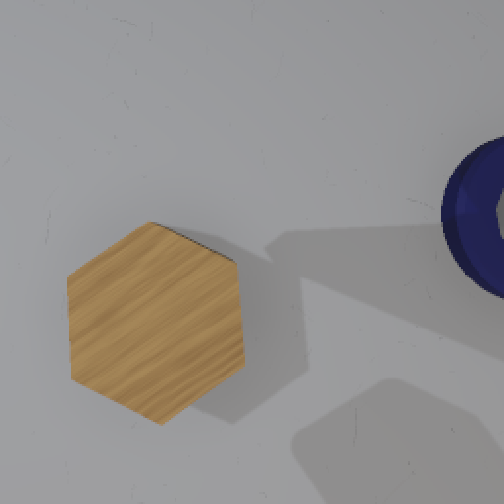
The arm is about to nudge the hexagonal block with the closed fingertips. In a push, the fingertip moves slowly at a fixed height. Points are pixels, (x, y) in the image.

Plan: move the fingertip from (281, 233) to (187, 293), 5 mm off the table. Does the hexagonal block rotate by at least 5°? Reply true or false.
false
